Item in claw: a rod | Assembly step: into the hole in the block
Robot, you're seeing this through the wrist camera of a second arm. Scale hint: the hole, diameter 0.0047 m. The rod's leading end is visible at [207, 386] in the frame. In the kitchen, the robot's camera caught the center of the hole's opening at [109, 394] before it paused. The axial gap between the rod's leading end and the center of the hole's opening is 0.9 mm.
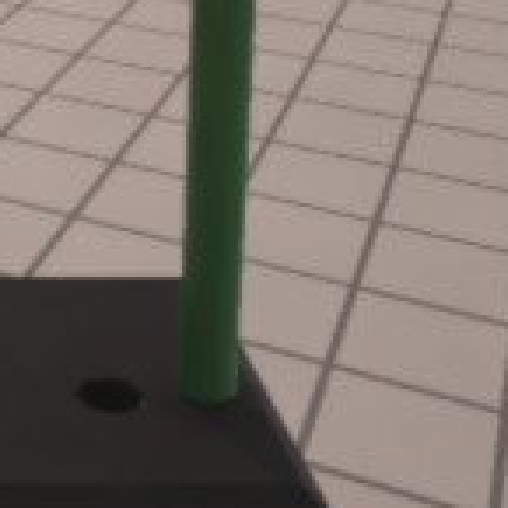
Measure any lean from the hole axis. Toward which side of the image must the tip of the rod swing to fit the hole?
Left
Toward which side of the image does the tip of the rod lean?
Right
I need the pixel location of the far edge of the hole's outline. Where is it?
[111, 377]
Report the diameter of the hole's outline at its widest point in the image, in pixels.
66
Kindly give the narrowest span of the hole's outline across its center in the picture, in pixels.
33
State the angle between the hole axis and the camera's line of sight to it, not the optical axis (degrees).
59
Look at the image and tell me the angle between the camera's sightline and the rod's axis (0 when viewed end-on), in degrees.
60
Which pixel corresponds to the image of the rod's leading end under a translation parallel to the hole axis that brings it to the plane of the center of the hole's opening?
[206, 397]
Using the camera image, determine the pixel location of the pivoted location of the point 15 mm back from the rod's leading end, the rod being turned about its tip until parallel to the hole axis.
[225, 191]
